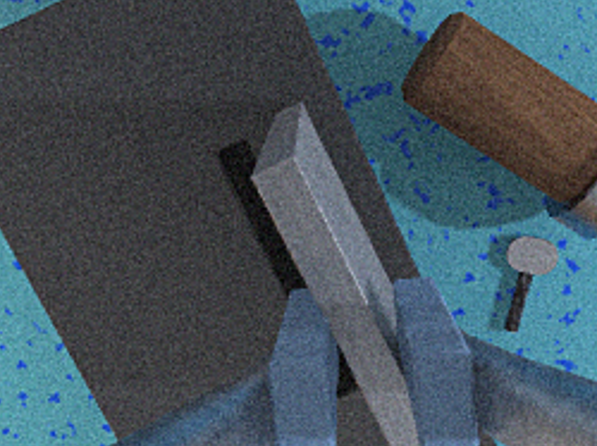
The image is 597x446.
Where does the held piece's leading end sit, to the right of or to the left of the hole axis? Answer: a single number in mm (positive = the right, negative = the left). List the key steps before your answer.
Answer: Leading end at [352, 236], hole at [293, 274]
Gap along the axis ≈ 2.6 mm
Pushed straight in, it lands at [351, 233]
Its miss has a component of 58.1 px to the right
Scale that way ≈ 4.62 px/mm
Offset = 58.1 / 4.62 = 12.6 mm
Final answer: +12.6
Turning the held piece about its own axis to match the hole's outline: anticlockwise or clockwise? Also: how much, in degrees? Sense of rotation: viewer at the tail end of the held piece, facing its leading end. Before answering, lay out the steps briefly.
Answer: Across its leading end, its midline runs from [339, 242] to [364, 230]
Matched to the hole, that would run from [339, 241] to [364, 230]
So it's rolled about 1° anticlockwise
Final answer: 1 deg clockwise
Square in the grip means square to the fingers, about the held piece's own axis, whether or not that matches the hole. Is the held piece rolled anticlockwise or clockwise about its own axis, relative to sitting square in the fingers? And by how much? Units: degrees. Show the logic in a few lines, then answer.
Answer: Across its leading end, its midline runs from [339, 242] to [364, 230]
Square in the fingers, that would run from [338, 237] to [366, 234]
So it's rolled about 20° anticlockwise
Final answer: 20 deg anticlockwise
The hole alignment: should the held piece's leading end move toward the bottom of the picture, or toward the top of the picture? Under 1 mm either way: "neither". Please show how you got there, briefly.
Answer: Leading end at [352, 236], hole at [293, 274]
Gap along the axis ≈ 2.6 mm
Pushed straight in, it lands at [351, 233]
Its miss has a component of 40.4 px toward the top of the picture
Scale that way ≈ 4.48 px/mm
Offset = 40.4 / 4.48 = 9.0 mm
Final answer: down
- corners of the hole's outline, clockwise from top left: [216, 153], [246, 139], [366, 388], [337, 400]
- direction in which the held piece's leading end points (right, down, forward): [-0.04, -0.23, 0.97]
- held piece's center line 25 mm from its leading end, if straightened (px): [357, 265]
